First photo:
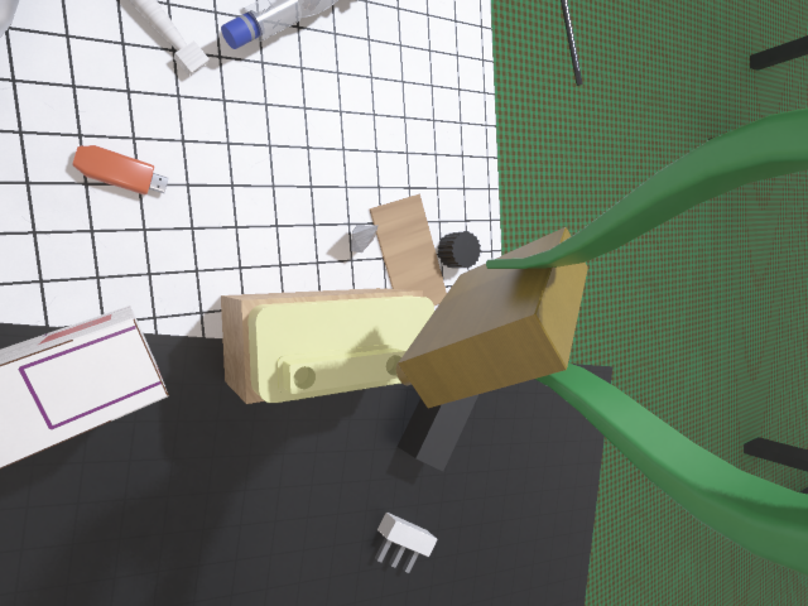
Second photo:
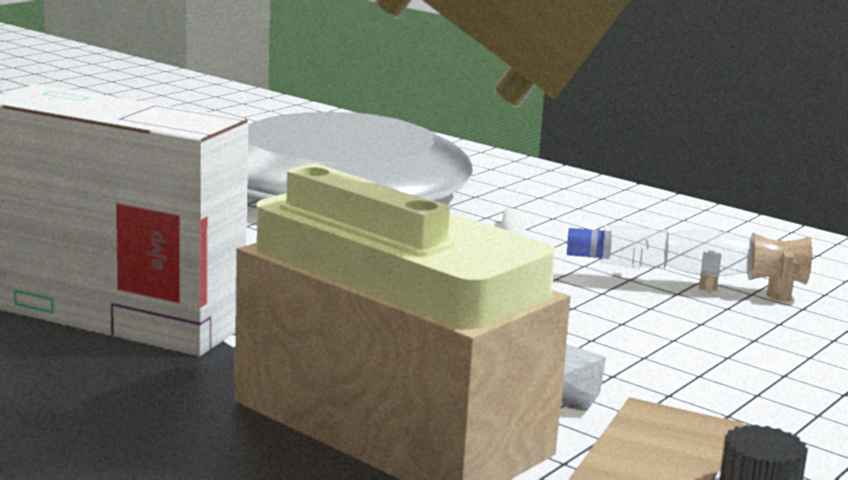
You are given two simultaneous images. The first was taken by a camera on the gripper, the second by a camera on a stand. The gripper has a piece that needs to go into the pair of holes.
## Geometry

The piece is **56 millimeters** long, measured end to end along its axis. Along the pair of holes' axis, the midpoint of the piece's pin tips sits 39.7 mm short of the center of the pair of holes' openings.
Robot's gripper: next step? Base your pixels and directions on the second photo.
Tilt the piece's rear end 32 degrees to the left, pivoting on its leading end. Twist it 30 degrees clockwise, as seen from its rear end. Shift the piece 20.9 mm to the left and 4.8 mm nearer to the camera. Then push it straight in.

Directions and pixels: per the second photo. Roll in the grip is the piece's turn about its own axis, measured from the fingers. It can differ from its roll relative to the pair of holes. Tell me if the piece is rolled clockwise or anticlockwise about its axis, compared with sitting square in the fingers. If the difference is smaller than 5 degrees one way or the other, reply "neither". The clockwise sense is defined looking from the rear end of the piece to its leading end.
Anticlockwise

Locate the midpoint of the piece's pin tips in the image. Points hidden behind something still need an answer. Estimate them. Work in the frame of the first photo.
(425, 340)

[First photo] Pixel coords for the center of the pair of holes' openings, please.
(352, 371)

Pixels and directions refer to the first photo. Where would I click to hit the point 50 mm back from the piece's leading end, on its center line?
(548, 293)

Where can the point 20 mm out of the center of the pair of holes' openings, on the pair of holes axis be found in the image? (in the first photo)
(372, 380)

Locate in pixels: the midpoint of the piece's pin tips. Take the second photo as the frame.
(445, 54)

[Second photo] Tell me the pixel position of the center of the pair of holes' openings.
(366, 187)

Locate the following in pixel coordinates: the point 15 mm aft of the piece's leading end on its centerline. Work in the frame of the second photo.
(476, 11)

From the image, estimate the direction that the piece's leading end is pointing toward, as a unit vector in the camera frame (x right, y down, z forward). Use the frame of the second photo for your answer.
[-0.58, 0.78, 0.25]

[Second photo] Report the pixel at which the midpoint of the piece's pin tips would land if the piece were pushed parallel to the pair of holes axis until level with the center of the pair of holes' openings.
(437, 186)

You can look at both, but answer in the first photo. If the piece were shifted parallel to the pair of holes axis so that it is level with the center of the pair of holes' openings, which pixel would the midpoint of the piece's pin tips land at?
(377, 329)

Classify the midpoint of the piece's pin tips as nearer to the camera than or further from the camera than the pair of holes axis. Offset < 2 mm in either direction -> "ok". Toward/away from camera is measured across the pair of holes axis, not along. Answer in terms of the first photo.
Further

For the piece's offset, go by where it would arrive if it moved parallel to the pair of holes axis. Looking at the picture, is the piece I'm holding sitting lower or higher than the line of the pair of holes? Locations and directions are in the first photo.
higher
